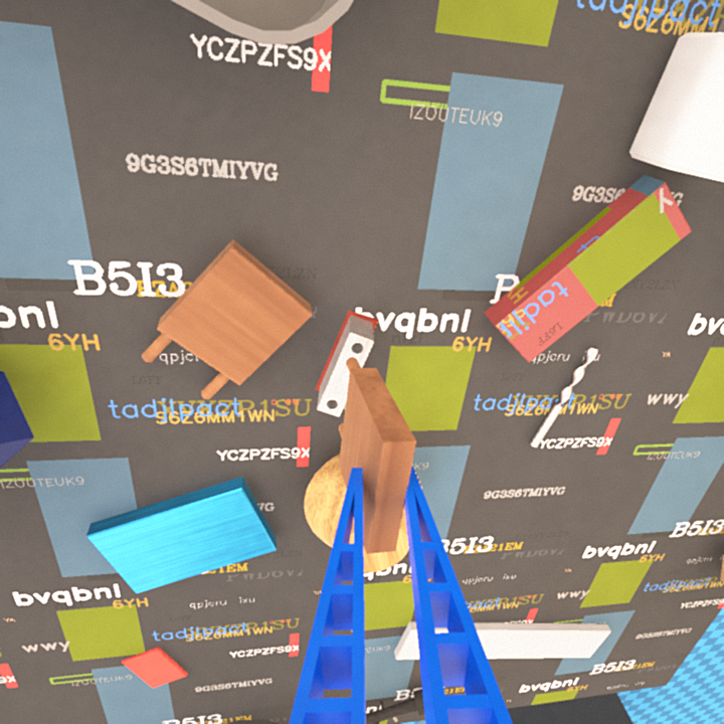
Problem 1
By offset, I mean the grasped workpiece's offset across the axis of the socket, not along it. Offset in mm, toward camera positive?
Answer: 0.8 mm
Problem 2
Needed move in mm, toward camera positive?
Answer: -0.8 mm
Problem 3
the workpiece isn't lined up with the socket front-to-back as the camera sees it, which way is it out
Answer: forward, toward the camera
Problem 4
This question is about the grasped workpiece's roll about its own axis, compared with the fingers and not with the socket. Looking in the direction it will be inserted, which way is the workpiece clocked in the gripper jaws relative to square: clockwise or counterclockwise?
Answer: Clockwise
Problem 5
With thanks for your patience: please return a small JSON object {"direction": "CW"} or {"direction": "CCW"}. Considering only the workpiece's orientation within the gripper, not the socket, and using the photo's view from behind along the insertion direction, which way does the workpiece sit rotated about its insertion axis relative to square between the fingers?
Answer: {"direction": "CW"}
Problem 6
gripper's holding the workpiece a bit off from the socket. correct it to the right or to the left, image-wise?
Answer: to the left
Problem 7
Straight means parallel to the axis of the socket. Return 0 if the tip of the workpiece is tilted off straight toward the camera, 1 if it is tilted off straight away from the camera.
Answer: 1
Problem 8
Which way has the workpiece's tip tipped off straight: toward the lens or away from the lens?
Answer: Away from the lens, by 2°.
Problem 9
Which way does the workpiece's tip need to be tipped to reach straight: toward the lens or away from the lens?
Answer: Toward the lens, by 2°.
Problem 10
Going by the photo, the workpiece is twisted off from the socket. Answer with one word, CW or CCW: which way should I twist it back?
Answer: CW
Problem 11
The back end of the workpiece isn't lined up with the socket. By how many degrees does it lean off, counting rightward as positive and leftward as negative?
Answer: +13°
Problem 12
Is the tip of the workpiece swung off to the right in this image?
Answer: No.
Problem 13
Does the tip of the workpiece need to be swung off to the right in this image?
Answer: Yes.
